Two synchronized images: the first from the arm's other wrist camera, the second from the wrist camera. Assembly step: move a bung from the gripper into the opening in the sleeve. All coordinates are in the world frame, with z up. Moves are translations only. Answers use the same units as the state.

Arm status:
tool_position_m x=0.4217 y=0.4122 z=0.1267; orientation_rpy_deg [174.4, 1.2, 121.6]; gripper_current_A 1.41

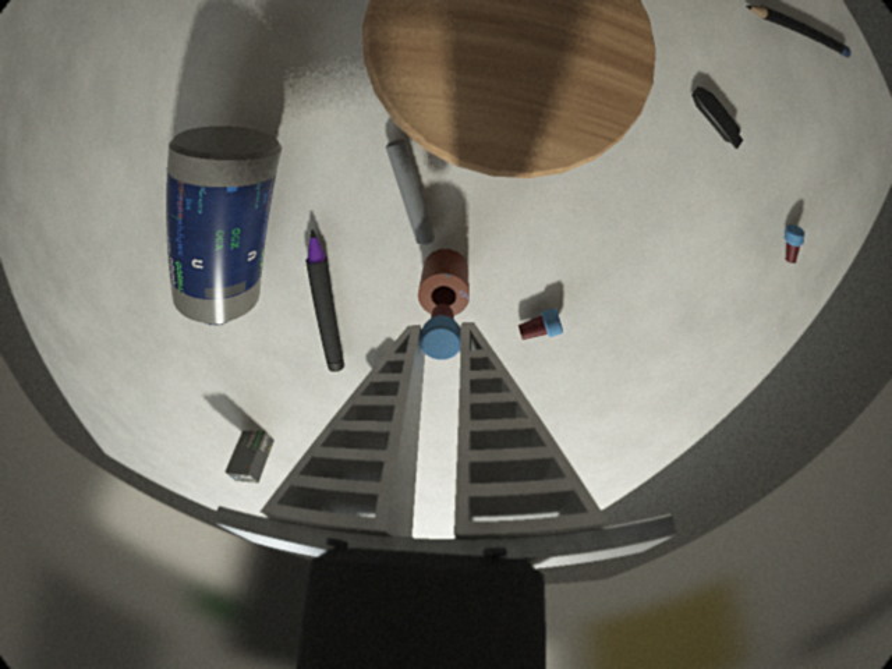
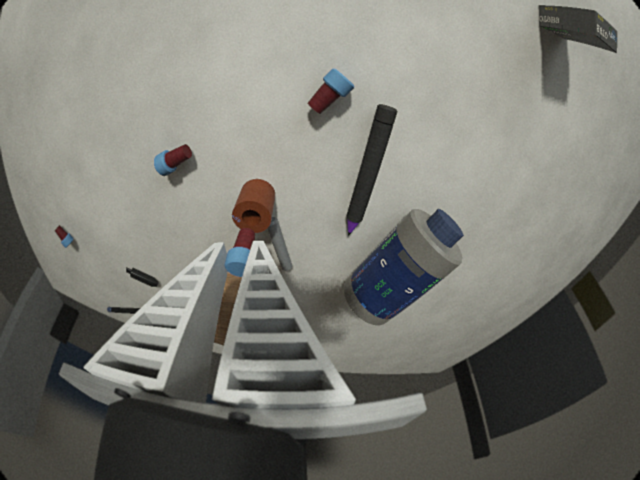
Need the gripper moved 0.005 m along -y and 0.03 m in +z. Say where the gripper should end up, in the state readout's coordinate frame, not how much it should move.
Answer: x=0.4217 y=0.4072 z=0.1567
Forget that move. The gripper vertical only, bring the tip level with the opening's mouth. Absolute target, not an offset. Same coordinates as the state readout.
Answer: x=0.4217 y=0.4122 z=0.1126
